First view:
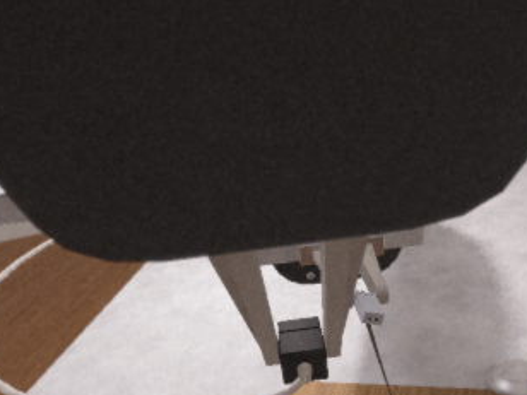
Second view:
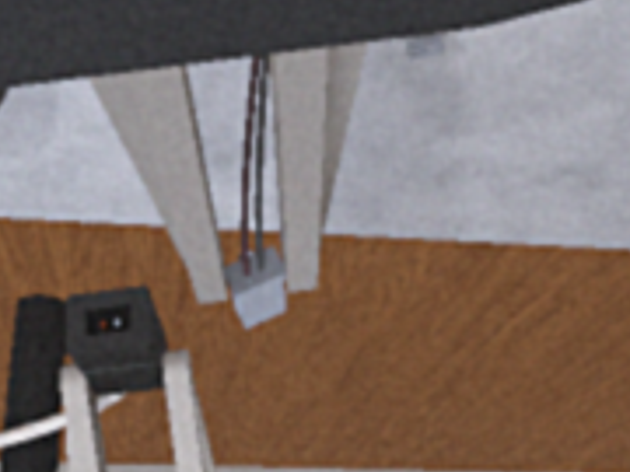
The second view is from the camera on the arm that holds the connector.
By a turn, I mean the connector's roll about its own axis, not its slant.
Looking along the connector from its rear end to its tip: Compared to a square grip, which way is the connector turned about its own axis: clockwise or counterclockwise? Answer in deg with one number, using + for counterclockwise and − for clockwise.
18

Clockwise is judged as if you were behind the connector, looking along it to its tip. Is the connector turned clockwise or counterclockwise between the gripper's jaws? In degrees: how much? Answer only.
18° counterclockwise

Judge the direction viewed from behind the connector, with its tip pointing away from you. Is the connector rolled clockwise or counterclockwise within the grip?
Counterclockwise
